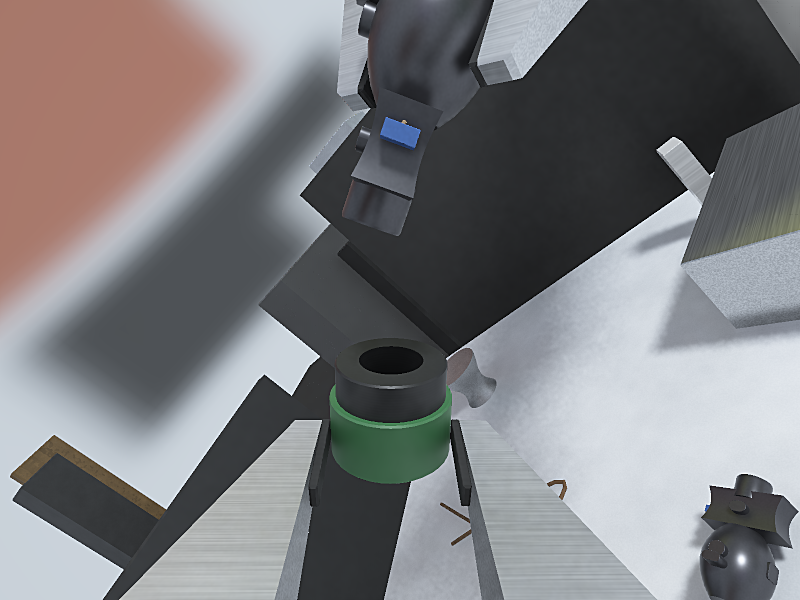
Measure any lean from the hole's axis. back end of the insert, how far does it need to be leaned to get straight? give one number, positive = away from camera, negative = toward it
-9.0°

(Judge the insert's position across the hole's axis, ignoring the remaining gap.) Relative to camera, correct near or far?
Near

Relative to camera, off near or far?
Far

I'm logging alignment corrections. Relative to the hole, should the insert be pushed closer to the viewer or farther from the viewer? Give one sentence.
It should be pushed closer to the viewer.

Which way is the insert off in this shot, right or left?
It's off to the left.

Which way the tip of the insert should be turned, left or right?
It should be turned to the right.

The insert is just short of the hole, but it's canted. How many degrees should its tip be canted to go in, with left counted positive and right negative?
-19.0°
